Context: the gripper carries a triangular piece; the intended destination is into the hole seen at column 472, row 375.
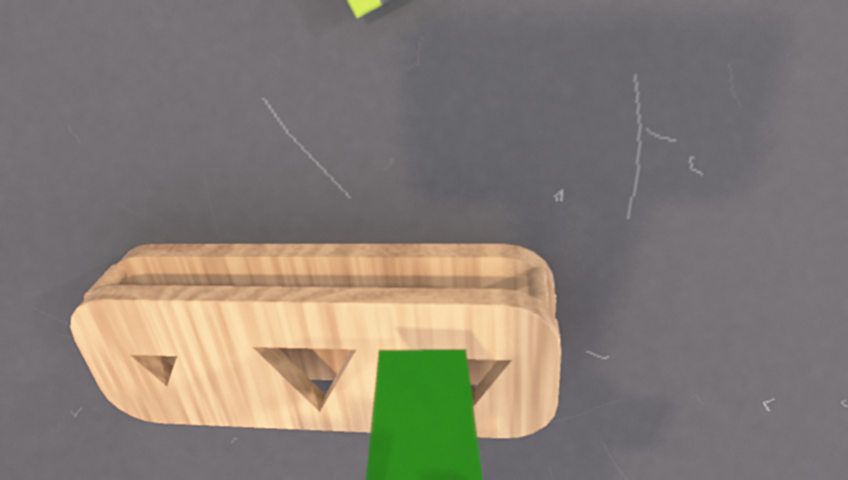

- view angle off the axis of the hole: 46 degrees
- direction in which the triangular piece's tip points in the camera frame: [-0.01, -0.41, 0.91]

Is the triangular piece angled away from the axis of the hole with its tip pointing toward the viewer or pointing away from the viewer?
away
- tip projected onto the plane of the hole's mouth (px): (428, 325)
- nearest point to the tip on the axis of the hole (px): (469, 418)

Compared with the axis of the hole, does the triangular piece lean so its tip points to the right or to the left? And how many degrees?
left, 7 degrees

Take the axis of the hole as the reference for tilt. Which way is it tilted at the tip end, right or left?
left

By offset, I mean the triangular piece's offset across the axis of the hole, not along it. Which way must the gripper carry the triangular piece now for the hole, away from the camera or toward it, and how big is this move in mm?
Away from the camera, 15.8 mm.

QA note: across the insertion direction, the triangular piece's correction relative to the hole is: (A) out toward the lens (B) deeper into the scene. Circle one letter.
B
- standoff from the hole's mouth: 14.4 mm

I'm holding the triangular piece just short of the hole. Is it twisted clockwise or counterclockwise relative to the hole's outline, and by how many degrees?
Clockwise, 4 degrees.

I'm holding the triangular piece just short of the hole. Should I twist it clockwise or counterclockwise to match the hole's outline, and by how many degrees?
Counterclockwise, 4 degrees.
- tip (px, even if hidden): (422, 366)
